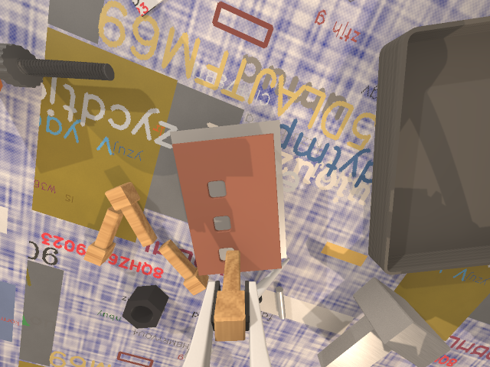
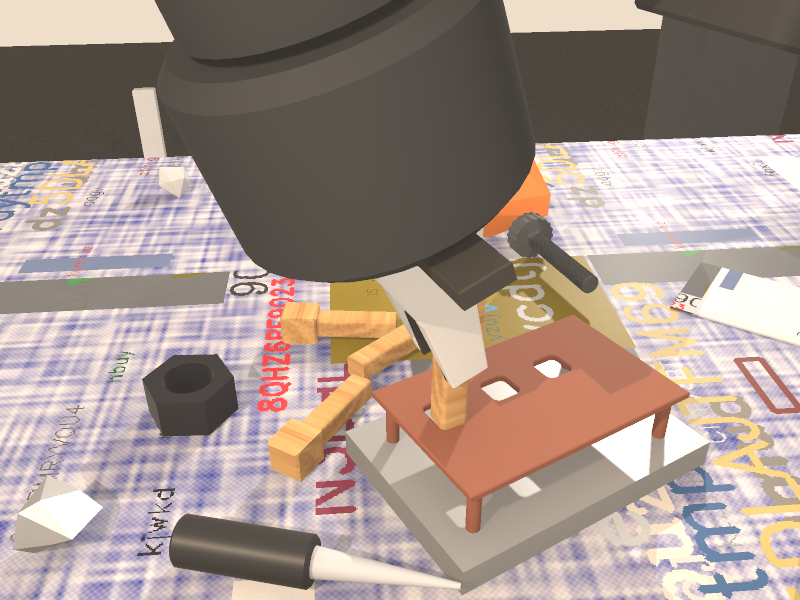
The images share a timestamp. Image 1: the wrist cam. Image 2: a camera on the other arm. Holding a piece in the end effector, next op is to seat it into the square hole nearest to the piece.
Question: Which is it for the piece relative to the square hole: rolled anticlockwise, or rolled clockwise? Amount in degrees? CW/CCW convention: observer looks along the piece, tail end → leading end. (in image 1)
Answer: Clockwise, 6°
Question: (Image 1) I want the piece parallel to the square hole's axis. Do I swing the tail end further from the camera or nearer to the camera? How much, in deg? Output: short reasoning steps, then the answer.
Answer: Leading end at x=233, y=256
50 mm back along its center line: x=230, y=324
If it were straight, that would be at x=227, y=324
The difference has a component of 0.4 px nearer to the camera
At about 1.61 px/mm, that's 0.4 / 1.61 = 0.2 mm
Its tail end leans asin(0.2 / 50) = 0° that way
Answer: 0°
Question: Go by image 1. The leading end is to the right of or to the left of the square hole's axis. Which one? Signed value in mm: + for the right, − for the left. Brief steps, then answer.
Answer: Leading end at x=233, y=256, square hole at x=226, y=255
Gap along the axis ≈ 0.3 mm
Pushed straight in, it lands at x=233, y=255
Its miss has a component of 6.4 px to the right
Scale that way ≈ 1.39 px/mm
Offset = 6.4 / 1.39 = 4.6 mm
Answer: 4.6
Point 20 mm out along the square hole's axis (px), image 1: x=223, y=275
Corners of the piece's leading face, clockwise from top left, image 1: x=226, y=250, x=240, y=250, x=240, y=262, x=226, y=262
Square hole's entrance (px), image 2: x=443, y=411
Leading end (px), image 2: x=448, y=418
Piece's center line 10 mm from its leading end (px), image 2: x=449, y=396
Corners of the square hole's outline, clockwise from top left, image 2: x=420, y=407, x=447, y=396, x=466, y=414, x=438, y=425
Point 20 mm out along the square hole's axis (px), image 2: x=444, y=365
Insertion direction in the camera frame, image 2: [0.01, 0.85, 0.53]
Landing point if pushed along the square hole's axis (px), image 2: x=448, y=419
